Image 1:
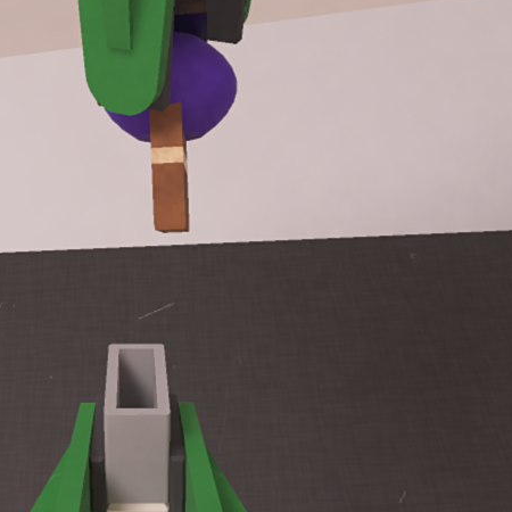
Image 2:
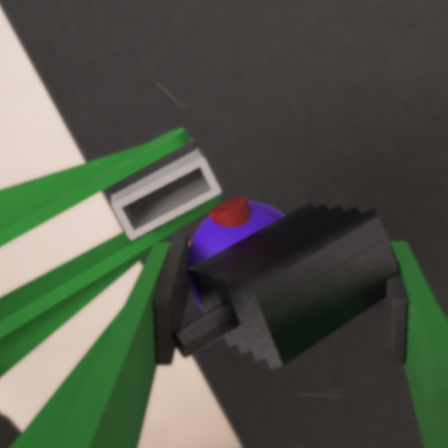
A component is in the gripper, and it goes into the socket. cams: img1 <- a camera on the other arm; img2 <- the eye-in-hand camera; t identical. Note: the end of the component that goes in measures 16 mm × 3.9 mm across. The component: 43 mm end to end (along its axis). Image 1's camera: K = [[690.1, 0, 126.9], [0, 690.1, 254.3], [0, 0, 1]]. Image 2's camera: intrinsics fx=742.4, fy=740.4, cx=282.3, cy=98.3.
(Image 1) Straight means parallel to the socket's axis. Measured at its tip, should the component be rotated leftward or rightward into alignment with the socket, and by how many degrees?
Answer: Leftward, 2°
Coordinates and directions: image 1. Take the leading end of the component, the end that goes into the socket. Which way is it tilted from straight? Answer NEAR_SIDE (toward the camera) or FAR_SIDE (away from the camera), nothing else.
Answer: NEAR_SIDE
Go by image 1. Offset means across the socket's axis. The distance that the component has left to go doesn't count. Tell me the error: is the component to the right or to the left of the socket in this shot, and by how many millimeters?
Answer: To the right, 5.1 millimeters
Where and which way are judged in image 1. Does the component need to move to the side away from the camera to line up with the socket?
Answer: No
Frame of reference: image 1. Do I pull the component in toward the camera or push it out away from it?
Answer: Pull it in toward the camera, 1.5 mm.
